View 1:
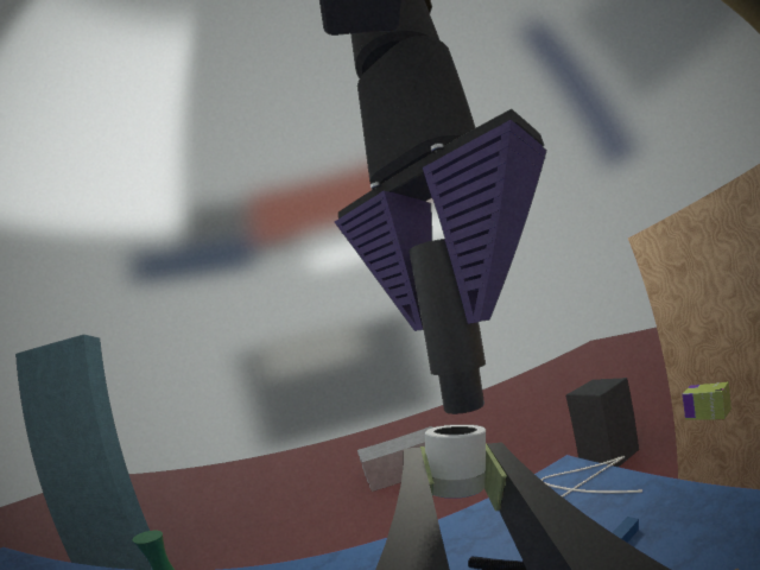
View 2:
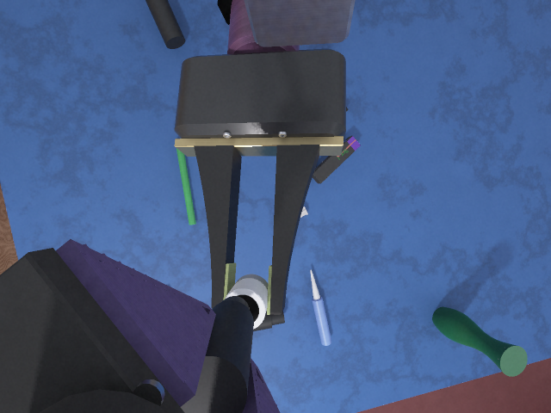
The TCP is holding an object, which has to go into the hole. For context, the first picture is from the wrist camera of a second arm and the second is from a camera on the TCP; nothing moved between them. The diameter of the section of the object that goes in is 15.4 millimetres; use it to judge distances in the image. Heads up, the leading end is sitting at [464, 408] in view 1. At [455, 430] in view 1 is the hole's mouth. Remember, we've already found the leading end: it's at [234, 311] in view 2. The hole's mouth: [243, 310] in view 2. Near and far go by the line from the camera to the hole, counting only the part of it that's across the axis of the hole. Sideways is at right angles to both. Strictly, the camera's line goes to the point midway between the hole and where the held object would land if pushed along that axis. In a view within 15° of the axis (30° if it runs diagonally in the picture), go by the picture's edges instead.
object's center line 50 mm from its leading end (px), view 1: [441, 276]

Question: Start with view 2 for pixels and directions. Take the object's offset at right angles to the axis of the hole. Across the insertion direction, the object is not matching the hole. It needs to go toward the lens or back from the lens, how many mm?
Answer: Back from the lens, 2.0 mm.
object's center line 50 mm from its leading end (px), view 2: [216, 369]
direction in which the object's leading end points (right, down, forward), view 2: [-0.04, 0.01, 1.00]

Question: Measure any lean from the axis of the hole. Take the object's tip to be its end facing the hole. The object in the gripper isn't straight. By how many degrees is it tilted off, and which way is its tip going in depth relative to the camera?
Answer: 8.5°, tip away from the camera

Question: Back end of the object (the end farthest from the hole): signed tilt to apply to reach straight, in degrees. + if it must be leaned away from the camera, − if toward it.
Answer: 8.5°
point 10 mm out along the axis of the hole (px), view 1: [455, 405]
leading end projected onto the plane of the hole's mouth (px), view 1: [464, 431]
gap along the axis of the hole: 9.1 mm
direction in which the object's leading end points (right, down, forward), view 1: [0.17, 0.98, -0.14]

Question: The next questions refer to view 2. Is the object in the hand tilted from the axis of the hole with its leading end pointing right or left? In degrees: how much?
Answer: left, 5.0°
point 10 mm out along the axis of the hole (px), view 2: [239, 319]
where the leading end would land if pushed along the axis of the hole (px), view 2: [238, 303]
